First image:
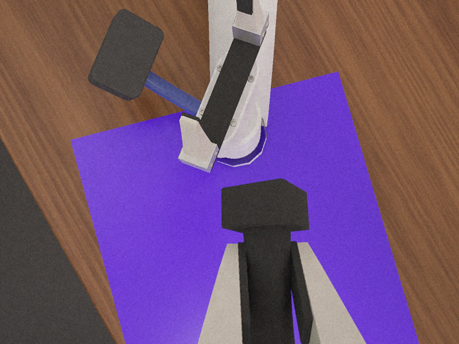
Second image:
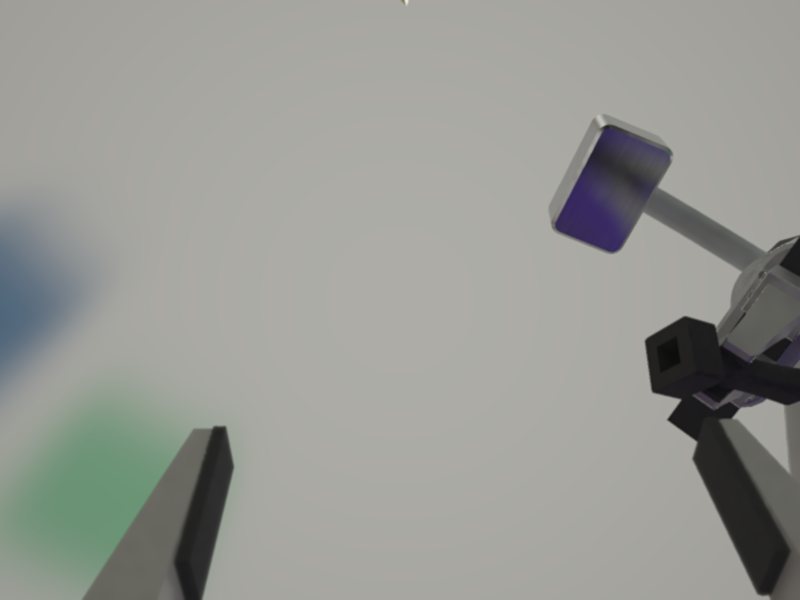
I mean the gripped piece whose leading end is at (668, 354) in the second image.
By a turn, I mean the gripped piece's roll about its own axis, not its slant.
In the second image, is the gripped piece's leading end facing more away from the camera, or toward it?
toward
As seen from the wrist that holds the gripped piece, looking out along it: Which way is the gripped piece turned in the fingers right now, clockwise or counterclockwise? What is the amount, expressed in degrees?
counterclockwise, 30 degrees
